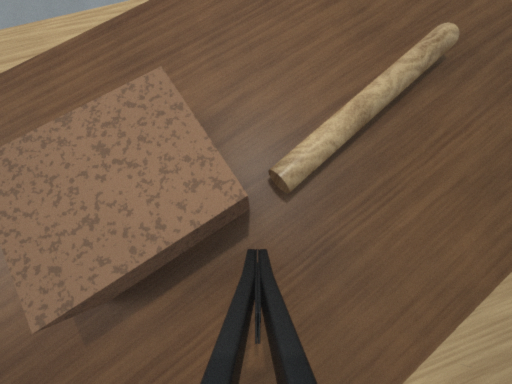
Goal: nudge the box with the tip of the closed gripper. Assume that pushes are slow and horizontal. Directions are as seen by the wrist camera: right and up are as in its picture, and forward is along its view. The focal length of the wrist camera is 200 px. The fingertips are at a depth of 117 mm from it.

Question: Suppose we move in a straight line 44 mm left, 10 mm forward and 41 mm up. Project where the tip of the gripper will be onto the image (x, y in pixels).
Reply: (187, 192)

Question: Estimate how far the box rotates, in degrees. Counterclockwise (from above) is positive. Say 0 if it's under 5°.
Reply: 13

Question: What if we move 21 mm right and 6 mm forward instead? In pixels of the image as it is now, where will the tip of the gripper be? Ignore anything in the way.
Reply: (291, 257)

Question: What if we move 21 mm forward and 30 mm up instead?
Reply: (256, 207)

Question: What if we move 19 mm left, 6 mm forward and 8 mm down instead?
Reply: (226, 271)
